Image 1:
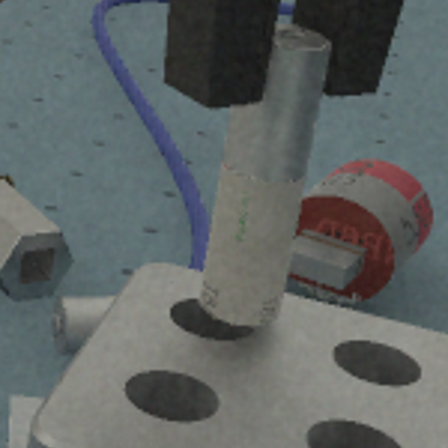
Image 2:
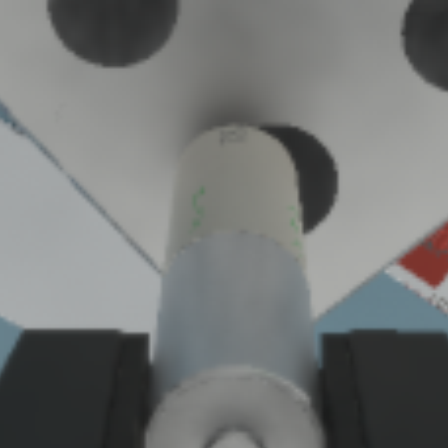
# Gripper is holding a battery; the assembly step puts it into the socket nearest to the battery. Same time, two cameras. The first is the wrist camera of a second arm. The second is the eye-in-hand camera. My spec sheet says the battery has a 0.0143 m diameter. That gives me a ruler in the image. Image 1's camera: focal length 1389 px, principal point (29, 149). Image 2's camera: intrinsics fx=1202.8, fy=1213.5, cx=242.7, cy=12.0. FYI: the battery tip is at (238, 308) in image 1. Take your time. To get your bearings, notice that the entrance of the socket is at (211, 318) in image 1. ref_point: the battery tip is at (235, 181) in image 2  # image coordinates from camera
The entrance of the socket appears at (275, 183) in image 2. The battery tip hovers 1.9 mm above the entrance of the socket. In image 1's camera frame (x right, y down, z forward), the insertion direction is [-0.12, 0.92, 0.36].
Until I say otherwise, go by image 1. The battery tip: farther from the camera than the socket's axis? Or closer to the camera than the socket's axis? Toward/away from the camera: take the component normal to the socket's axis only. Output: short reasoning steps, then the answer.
Image 1: tip at (238, 308), socket at (211, 318)
Image 2: tip at (235, 181), socket at (275, 183)
Let g be the gap along the axis, d the offset away from image 1's camera, and s the offset to the right in image 1
s ≈ 4.2 mm
In image 1 it looks 2.7 mm out along the axis: 0.89 g + 0.45 d = 2.7
In image 2 it looks -4.6 mm across the axis (right is positive): -0.73 d - 0.69 s = -4.6
Solving: g = 1.9 mm, d = 2.3 mm
=> farther
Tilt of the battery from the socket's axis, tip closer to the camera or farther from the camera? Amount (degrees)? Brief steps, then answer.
If it were straight, the battery would be seen about 64° from end-on
It's seen about 64° from end-on
Its rear end leans 64 - 64 = 0°
=> 0 degrees
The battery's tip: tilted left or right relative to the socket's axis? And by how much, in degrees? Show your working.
Tip at (238, 308)
50 mm back along its center line: (288, 35)
If it were straight, that would be at (291, 36)
The difference has a component of 3.3 px left
At about 6.24 px/mm, that's 3.3 / 6.24 = 0.5 mm
Its rear end leans asin(0.5 / 50) = 1° that way, so its tip points right
=> 1 degree right
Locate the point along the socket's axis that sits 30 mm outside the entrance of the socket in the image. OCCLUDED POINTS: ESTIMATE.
(241, 160)
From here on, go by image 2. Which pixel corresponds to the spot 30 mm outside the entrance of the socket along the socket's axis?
(284, 311)
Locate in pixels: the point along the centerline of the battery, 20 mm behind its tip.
(235, 263)
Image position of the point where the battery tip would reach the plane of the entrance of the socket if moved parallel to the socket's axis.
(235, 175)
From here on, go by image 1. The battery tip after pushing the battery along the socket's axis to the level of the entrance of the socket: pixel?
(237, 317)
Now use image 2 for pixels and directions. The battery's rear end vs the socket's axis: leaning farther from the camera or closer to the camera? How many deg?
1 degree farther
